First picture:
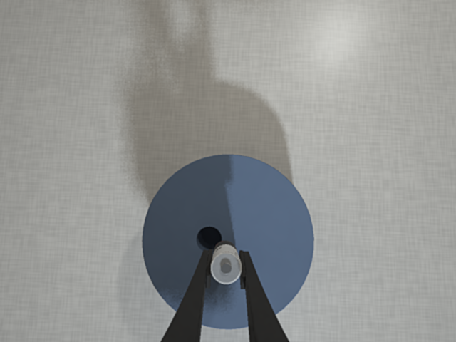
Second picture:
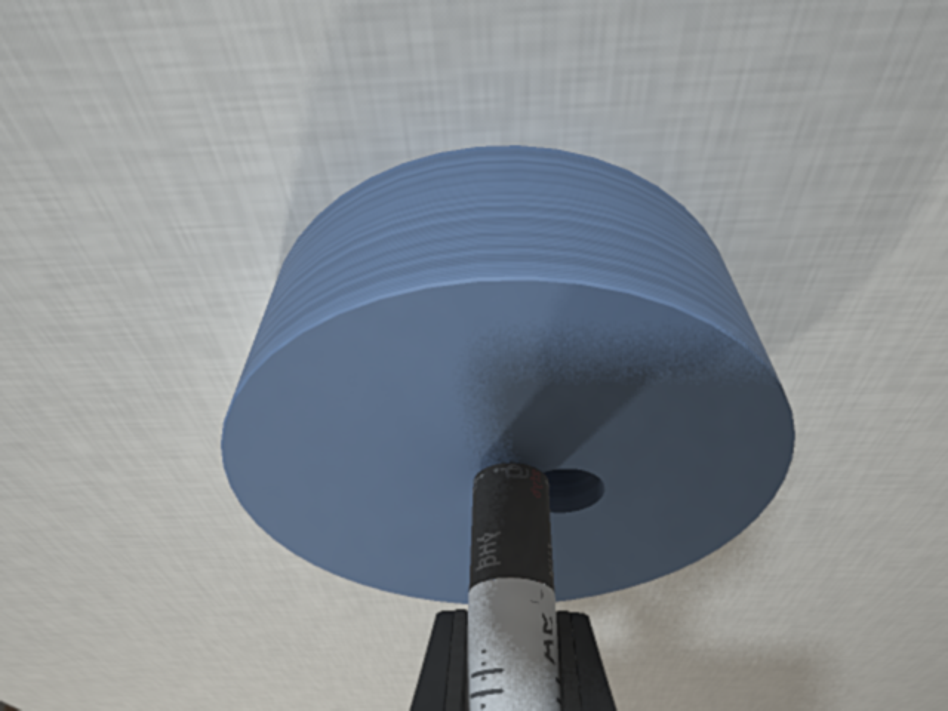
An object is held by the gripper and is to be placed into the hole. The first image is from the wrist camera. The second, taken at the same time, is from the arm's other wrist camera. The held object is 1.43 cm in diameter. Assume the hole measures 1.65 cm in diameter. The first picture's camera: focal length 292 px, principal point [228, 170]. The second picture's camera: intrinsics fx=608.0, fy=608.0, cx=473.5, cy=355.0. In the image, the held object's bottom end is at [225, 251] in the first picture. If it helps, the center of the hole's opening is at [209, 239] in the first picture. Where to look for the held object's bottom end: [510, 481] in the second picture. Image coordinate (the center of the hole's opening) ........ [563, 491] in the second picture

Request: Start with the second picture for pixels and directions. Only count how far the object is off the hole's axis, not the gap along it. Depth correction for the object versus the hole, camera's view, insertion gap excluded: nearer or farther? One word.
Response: farther

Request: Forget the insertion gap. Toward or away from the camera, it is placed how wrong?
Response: Too much toward the camera

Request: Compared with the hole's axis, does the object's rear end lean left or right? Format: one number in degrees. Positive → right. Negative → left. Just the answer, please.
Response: -2

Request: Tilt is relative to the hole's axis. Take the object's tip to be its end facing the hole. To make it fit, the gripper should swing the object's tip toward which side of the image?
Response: Left

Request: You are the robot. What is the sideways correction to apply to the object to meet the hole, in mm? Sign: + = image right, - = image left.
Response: +10 mm

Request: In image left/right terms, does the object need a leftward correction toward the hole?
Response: No
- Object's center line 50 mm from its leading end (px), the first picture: [226, 268]
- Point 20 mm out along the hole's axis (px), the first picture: [206, 244]
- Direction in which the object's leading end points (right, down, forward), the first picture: [-0.02, 0.13, 0.99]
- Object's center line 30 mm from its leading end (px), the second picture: [512, 648]
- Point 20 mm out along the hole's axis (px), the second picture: [574, 590]
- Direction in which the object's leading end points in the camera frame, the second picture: [0.03, -0.73, 0.68]
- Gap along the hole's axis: 2 mm
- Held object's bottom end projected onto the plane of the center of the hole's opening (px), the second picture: [510, 473]
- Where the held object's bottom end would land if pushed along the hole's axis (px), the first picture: [225, 251]

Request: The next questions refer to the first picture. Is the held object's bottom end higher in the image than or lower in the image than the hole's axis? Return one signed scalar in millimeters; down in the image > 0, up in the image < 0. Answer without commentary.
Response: 7

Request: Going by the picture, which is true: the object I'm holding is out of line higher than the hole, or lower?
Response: lower

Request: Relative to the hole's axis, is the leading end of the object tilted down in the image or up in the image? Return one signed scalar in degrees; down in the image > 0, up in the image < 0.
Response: 1

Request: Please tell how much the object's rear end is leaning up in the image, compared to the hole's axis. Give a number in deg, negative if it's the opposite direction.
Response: 1
